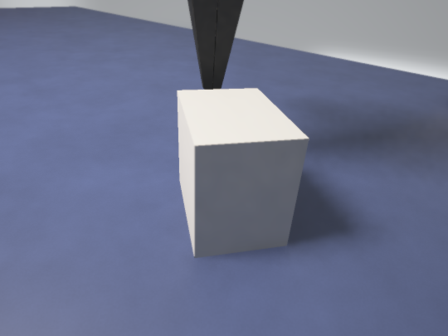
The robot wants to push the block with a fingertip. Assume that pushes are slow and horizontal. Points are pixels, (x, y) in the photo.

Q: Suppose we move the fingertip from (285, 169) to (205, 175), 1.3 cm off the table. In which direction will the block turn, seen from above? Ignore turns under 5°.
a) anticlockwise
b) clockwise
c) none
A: a
